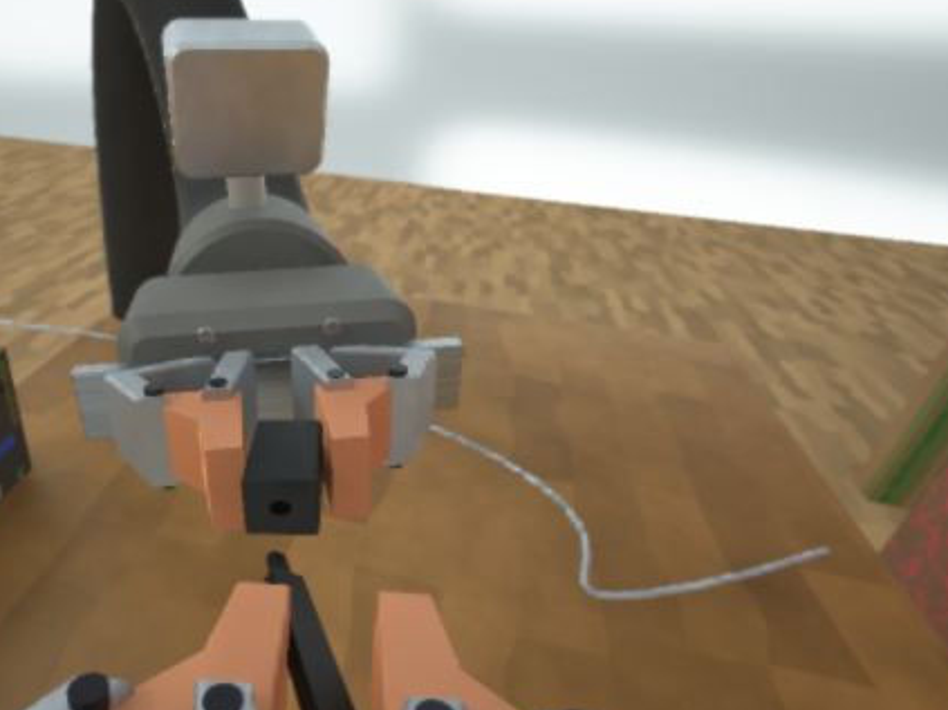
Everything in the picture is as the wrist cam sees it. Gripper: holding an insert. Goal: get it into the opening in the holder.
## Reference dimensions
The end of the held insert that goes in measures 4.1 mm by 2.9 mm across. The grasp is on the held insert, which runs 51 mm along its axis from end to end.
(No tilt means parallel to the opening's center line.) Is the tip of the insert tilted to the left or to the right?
The tip is tilted to the left.
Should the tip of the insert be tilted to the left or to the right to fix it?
The tip should be tilted to the right.
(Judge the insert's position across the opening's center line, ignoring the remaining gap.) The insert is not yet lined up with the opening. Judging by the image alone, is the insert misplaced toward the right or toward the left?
Toward the right
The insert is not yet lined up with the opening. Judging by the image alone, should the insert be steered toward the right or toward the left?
Toward the left
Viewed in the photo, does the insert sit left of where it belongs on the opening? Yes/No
No
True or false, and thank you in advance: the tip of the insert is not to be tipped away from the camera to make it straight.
True
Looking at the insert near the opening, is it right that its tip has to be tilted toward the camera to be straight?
Yes
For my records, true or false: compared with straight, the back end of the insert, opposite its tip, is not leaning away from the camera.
True
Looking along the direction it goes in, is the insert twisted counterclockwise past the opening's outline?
No.
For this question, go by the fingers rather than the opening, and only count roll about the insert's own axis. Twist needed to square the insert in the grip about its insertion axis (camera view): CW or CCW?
CCW
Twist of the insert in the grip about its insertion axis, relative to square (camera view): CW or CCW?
CW
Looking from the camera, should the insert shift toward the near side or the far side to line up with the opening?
Near side
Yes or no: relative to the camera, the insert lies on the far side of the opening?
Yes
